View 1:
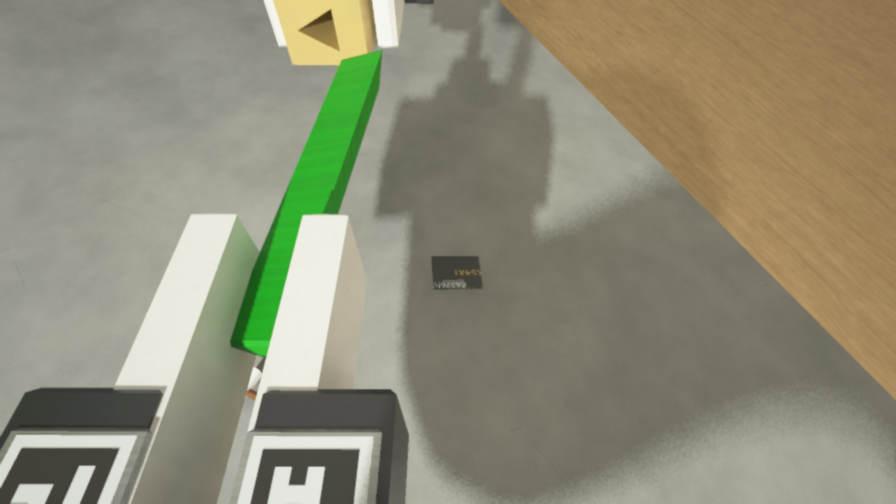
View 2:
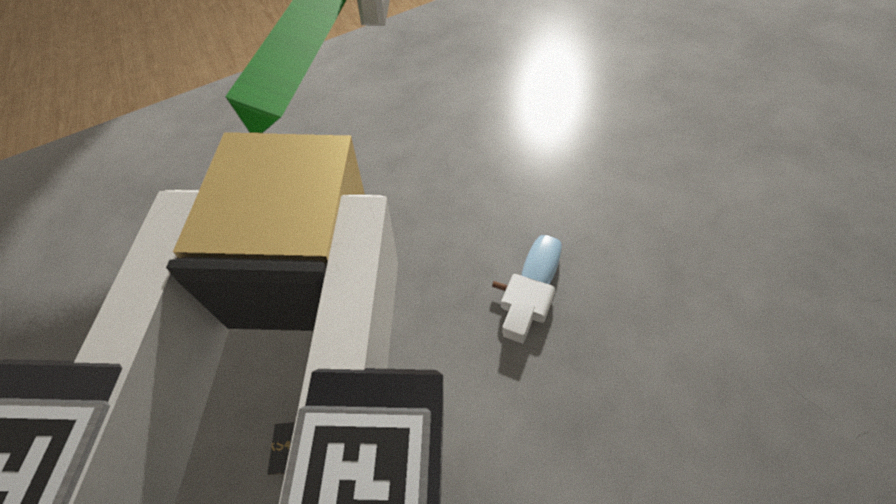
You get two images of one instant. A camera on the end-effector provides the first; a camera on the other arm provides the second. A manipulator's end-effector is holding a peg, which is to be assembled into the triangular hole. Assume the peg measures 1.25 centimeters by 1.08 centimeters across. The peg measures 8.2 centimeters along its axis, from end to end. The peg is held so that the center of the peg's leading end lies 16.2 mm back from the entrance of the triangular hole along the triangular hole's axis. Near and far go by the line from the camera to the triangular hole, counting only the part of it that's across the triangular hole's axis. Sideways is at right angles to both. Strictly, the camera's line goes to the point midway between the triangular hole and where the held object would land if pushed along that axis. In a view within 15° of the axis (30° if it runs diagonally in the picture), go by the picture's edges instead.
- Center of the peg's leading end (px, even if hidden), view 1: (368, 64)
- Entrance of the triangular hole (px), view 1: (323, 30)
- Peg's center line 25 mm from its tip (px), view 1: (345, 127)
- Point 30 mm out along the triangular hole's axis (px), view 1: (302, 93)
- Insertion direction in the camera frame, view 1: [0.00, -0.82, 0.58]
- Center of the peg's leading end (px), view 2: (252, 120)
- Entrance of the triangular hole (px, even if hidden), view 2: (303, 173)
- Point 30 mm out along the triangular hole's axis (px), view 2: (328, 83)
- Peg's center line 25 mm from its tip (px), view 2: (290, 59)
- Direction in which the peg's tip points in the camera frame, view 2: [-0.13, 0.81, -0.57]
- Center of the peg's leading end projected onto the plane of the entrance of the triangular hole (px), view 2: (232, 173)
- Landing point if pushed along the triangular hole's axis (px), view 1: (374, 33)
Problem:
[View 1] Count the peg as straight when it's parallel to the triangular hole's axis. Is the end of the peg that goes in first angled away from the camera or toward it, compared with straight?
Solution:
toward
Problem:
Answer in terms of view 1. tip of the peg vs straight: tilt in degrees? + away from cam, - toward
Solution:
-5°
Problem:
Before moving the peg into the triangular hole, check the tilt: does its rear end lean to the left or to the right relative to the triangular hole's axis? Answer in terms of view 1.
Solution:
Left
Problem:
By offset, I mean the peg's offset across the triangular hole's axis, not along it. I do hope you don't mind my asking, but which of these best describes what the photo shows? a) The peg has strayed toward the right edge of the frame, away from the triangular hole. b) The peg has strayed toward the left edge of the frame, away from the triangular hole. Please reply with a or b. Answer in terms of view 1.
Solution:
a
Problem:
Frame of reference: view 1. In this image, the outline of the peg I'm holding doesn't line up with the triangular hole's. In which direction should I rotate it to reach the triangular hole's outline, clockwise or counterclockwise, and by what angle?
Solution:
Counterclockwise, 11°.
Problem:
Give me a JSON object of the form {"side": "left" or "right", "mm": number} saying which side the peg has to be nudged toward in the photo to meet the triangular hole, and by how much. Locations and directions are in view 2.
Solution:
{"side": "right", "mm": 13.0}
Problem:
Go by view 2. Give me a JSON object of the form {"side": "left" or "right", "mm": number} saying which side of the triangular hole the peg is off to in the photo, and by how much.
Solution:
{"side": "left", "mm": 13.0}
